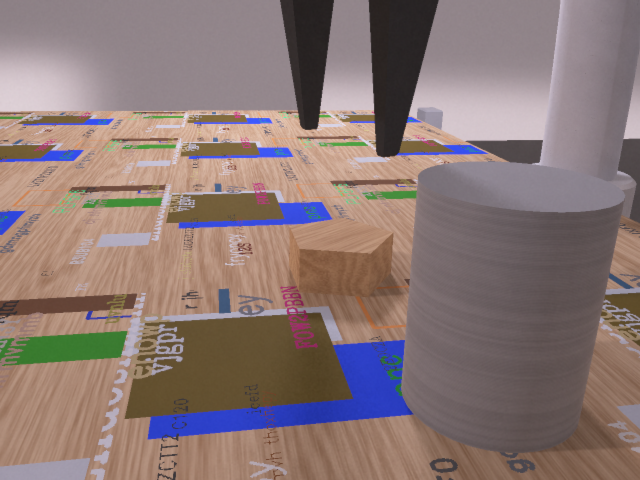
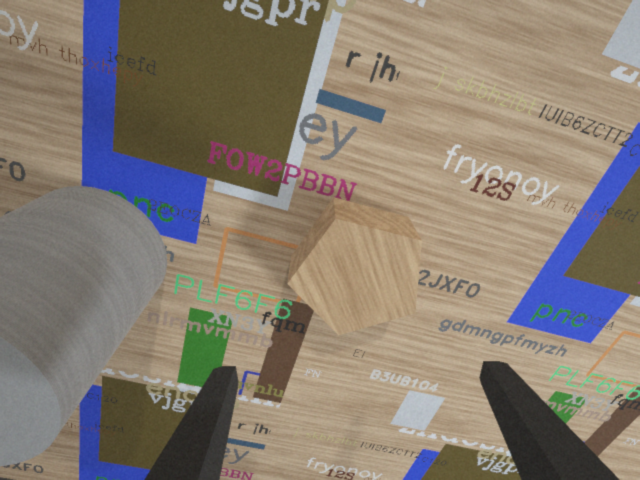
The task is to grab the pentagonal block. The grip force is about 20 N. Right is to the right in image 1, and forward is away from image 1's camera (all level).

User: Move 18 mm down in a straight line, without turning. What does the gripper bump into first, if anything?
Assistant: Nothing
